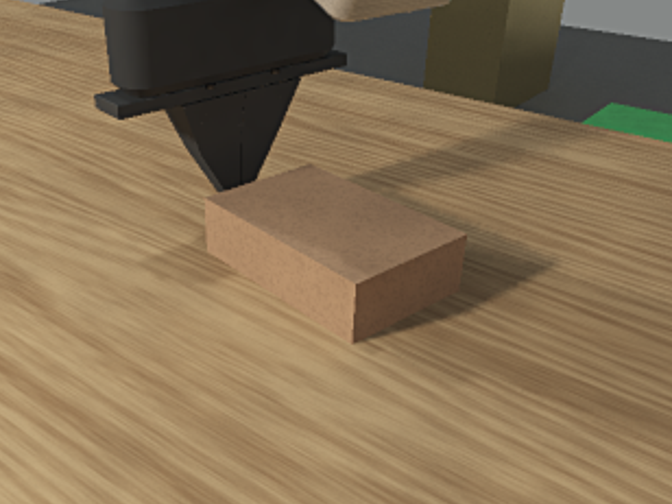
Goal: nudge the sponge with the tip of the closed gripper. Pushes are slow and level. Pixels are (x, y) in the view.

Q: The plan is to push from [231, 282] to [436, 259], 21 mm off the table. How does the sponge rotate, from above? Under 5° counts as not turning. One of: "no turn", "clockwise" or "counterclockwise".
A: counterclockwise
